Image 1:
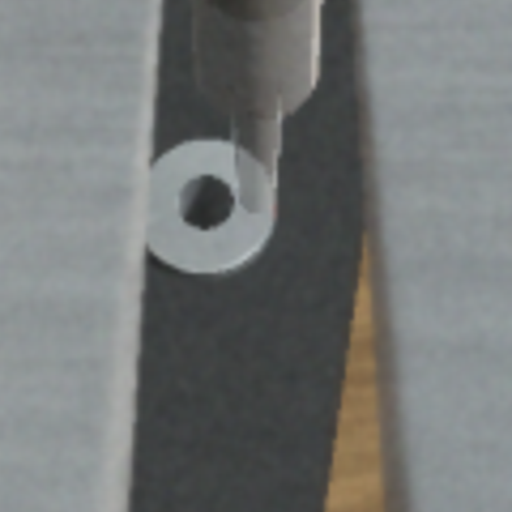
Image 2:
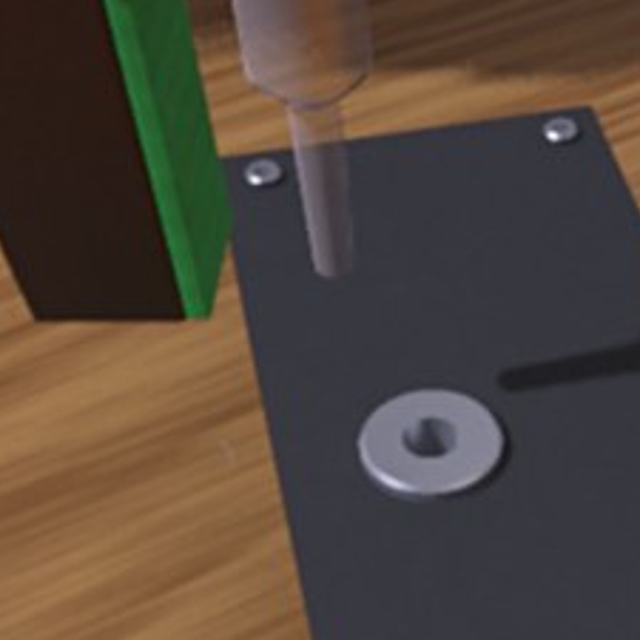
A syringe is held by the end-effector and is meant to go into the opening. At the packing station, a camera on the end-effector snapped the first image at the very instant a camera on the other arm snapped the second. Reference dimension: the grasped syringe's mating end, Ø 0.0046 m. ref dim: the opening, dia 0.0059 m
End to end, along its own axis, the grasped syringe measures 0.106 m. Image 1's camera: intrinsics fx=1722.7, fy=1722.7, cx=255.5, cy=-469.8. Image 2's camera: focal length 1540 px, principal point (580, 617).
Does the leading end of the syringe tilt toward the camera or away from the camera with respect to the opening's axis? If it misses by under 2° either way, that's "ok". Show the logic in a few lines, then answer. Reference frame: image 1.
If it were straight, the syringe would be seen about 27° from end-on
It's seen about 28° from end-on
Its top leans 28 - 27 = 1° away from the camera, so its leading end points toward the camera
Answer: ok
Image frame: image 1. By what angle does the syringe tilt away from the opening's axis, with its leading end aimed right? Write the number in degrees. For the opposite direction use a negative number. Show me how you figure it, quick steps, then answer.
Leading end at (256, 194)
30 mm back along its center line: (256, 8)
If it were straight, that would be at (252, 15)
The difference has a component of 4.0 px right
At about 12.34 px/mm, that's 4.0 / 12.34 = 0.3 mm
Its top leans asin(0.3 / 30) = 1° that way, so its leading end points left
Answer: -1
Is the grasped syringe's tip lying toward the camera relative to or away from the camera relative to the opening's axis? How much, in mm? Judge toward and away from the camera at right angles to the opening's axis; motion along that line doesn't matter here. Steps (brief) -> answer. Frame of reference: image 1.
Image 1: leading end at (256, 194), opening at (205, 202)
Image 2: leading end at (335, 264), opening at (430, 437)
Let g be the gap along the axis, d the offset away from image 1's camera, and s the offset to the right in image 1
s ≈ 4.9 mm
In image 1 it looks 0.3 mm out along the axis: 0.45 g + 0.89 d - 0.03 s = 0.3
In image 2 it looks 16.9 mm out along the axis: 0.7 g - 0.66 d - 0.28 s = 16.9
Solving: g = 18.0 mm, d = -8.6 mm
Answer: 8.6 mm toward
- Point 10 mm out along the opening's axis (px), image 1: (202, 153)
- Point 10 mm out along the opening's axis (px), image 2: (425, 365)
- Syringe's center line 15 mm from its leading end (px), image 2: (317, 131)
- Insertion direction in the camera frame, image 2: [-0.03, 0.61, 0.79]
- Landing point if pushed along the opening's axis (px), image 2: (352, 400)
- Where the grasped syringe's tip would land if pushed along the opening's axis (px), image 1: (257, 281)
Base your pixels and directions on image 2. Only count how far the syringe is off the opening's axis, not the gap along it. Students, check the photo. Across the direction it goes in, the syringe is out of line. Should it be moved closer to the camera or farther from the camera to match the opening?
Closer
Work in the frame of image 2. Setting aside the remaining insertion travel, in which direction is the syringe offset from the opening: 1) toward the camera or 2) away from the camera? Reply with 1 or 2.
2
